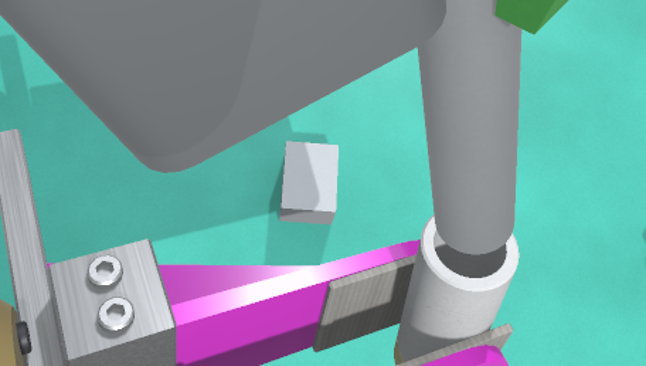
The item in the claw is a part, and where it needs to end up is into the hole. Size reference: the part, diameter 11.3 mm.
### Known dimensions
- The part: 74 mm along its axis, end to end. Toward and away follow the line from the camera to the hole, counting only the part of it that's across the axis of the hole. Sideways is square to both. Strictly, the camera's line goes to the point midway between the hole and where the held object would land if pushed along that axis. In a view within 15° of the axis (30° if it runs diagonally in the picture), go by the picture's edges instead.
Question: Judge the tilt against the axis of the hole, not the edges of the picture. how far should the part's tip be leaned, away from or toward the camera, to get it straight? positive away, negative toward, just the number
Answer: -5°
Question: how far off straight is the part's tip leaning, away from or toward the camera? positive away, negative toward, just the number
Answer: +5°
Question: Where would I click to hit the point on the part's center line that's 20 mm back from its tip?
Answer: (471, 132)
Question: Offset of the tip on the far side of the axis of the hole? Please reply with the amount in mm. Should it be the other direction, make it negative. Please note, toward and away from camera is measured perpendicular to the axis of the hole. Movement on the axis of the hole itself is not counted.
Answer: -4
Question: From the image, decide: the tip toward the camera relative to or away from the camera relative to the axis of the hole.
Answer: Toward
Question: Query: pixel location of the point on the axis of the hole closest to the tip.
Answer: (484, 200)
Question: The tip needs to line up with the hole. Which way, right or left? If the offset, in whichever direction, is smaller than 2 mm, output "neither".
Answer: neither
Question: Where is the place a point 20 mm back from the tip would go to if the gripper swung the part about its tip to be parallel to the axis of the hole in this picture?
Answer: (503, 130)
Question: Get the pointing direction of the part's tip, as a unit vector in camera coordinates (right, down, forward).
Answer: [0.16, 0.68, 0.72]
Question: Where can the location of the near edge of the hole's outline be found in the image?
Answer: (460, 275)
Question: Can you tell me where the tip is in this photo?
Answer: (474, 219)
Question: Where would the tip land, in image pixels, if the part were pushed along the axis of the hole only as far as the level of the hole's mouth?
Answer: (459, 263)
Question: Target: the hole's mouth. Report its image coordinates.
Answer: (470, 245)
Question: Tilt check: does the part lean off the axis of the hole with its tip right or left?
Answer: Right
